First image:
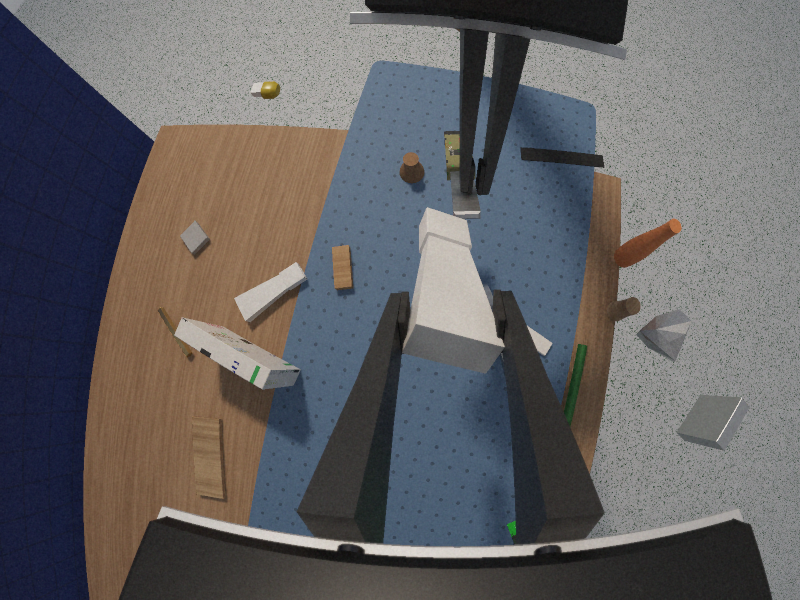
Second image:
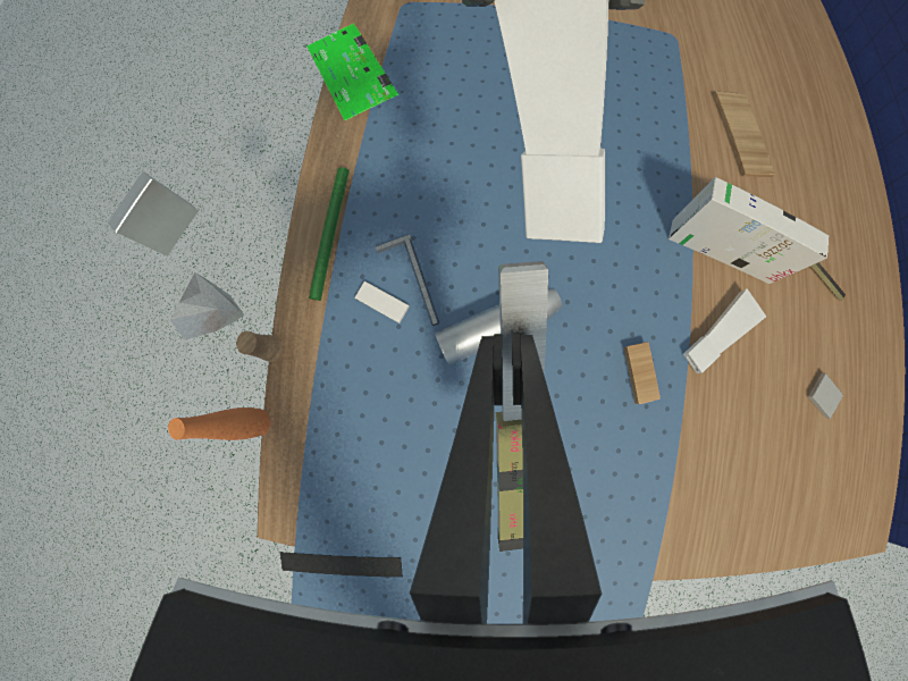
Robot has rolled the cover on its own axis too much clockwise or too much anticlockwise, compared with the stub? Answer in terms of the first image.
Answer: clockwise
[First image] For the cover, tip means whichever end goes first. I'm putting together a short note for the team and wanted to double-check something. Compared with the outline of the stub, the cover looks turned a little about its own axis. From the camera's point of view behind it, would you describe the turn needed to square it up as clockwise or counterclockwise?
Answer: Counterclockwise
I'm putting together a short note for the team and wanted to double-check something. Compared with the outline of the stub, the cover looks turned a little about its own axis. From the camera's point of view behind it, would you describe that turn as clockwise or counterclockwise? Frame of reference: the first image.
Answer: Clockwise
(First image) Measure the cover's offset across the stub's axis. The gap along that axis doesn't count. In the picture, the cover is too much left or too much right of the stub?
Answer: Too much left
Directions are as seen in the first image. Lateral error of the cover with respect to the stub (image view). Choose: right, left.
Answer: Left
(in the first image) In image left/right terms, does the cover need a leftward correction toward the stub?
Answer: No
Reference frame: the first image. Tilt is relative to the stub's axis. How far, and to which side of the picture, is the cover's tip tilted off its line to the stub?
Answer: 2° to the left
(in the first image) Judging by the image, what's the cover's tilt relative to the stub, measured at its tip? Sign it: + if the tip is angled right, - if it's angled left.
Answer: -2°
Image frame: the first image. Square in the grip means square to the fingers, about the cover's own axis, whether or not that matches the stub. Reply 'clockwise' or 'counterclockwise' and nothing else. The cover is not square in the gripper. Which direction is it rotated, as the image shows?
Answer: clockwise
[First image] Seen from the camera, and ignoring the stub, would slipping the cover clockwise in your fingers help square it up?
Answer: No
